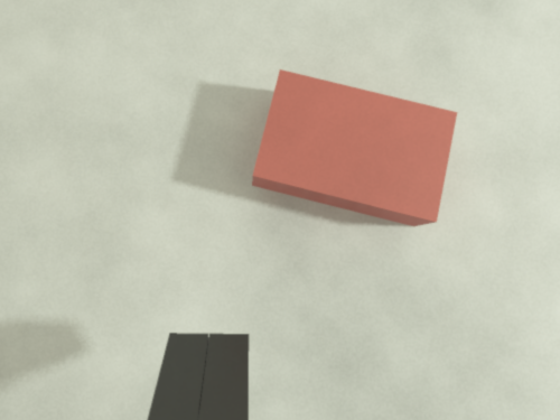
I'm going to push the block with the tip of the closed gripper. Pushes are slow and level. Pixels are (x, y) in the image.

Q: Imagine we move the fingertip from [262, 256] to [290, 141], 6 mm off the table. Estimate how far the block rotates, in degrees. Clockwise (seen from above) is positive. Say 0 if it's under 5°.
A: 30
